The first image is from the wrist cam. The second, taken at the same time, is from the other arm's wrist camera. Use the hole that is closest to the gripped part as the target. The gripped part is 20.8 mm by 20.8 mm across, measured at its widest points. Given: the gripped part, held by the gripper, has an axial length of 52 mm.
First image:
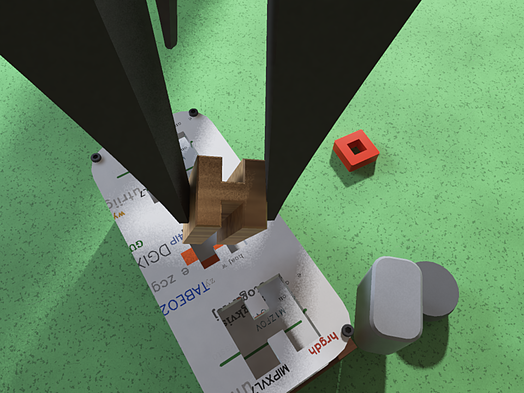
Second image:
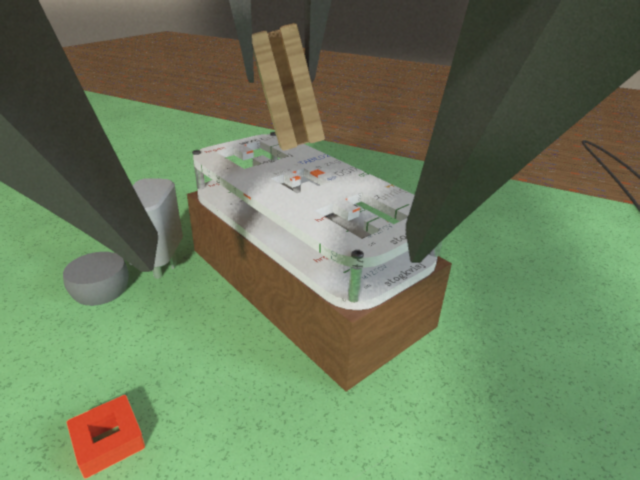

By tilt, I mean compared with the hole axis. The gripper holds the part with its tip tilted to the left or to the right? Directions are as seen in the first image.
The tip is tilted to the left.

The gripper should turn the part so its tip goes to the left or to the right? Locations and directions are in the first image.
So the tip goes to the right.

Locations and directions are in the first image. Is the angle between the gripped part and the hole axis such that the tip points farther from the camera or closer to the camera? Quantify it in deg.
farther, 20°

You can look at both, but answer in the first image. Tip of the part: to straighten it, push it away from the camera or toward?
Toward

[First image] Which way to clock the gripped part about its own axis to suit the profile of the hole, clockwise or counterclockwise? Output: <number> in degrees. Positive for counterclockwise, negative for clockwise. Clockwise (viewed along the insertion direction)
+30

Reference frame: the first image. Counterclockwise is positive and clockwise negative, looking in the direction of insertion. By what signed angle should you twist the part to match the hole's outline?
+30°
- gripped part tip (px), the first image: (209, 218)
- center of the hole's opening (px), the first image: (214, 237)
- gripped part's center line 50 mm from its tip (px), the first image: (231, 192)
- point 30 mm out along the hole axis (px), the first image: (207, 205)
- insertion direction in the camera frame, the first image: [-0.01, 0.48, 0.88]
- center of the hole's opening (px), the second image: (300, 180)
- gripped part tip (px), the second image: (301, 143)
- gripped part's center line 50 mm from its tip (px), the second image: (272, 36)
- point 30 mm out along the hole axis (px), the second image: (301, 122)
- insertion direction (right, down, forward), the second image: [-0.03, 0.84, 0.54]
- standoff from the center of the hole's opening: 1.9 cm
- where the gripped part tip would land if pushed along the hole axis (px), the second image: (301, 179)
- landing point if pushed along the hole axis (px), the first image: (213, 237)
